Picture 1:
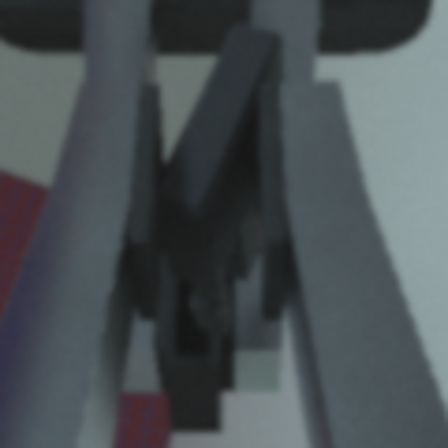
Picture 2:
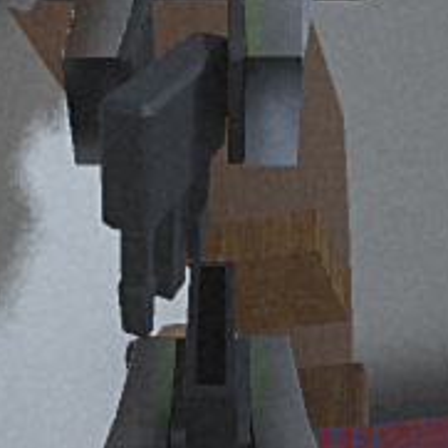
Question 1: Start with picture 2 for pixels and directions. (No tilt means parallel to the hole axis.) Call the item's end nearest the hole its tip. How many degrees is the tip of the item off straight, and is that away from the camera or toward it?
5.0°, toward the camera
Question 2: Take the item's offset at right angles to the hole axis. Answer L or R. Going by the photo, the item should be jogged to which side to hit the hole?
R
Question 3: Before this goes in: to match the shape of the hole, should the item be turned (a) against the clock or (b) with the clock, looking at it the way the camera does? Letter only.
a
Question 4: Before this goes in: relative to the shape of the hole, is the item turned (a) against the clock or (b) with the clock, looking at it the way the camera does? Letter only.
b
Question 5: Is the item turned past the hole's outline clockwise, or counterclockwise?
clockwise
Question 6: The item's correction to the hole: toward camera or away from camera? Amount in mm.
Toward camera, 1.6 mm.
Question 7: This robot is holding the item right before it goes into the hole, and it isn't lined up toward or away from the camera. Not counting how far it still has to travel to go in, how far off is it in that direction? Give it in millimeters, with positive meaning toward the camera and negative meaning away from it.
-1.6 mm
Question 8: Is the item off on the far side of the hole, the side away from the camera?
Yes
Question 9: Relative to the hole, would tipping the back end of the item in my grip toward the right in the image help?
No
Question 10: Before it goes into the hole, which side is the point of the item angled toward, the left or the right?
It's angled toward the left.
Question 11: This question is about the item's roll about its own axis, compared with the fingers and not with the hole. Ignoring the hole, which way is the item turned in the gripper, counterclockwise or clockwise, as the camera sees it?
It's turned clockwise in the gripper.
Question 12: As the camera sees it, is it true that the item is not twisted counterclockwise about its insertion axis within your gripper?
Yes
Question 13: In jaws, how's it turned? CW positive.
+20.3°
